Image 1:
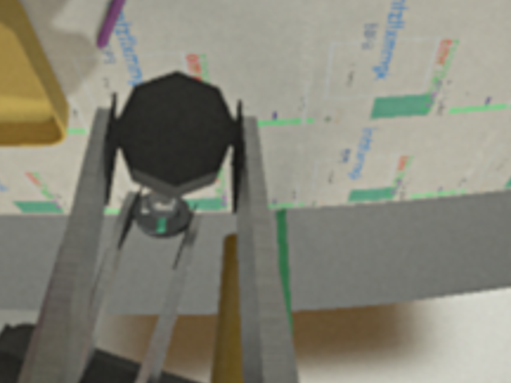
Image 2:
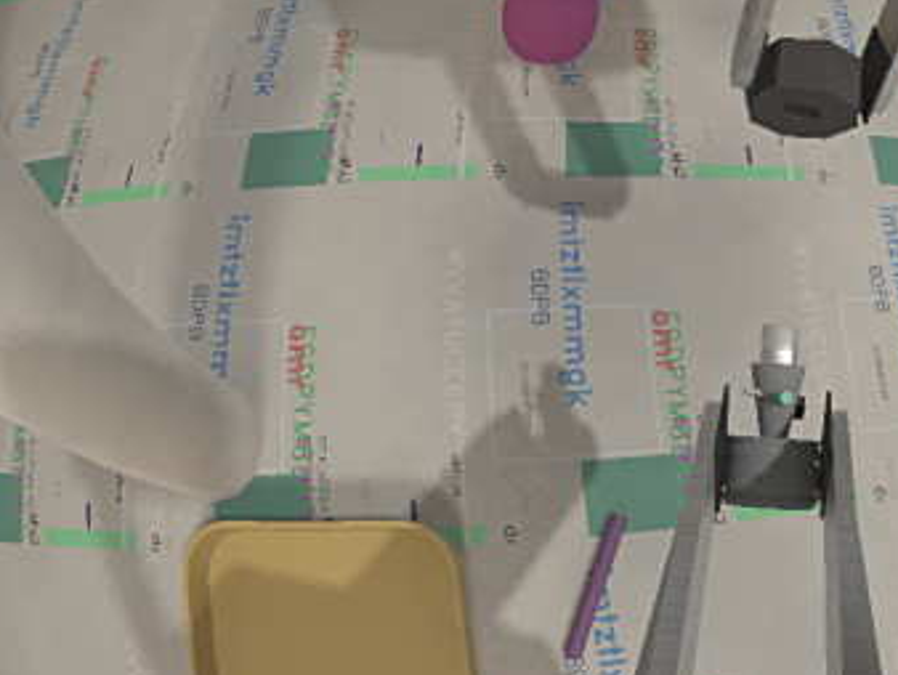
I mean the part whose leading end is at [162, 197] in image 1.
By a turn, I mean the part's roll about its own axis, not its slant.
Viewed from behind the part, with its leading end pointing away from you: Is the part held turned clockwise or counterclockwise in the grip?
clockwise
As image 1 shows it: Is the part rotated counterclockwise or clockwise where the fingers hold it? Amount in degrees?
14 deg counterclockwise
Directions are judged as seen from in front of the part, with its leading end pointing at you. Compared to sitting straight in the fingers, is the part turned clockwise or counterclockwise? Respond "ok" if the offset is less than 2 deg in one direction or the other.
counterclockwise
